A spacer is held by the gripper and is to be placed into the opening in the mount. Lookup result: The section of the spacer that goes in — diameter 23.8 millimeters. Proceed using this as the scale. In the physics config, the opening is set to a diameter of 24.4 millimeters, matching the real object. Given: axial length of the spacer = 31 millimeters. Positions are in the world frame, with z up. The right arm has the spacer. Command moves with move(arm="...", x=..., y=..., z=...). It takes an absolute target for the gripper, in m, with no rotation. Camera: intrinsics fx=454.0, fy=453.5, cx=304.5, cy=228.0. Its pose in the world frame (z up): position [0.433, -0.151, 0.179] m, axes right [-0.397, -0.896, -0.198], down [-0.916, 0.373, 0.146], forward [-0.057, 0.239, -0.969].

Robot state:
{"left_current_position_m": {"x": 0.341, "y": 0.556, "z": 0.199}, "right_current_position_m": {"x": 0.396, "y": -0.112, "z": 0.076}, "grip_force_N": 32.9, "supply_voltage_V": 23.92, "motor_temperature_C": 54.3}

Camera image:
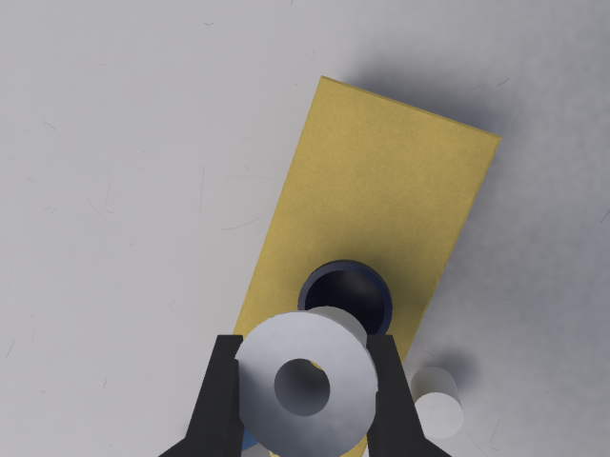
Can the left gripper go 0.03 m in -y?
move(arm="left", x=0.341, y=0.526, z=0.199)
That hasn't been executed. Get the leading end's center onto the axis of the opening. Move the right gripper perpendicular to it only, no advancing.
move(arm="right", x=0.401, y=-0.117, z=0.076)
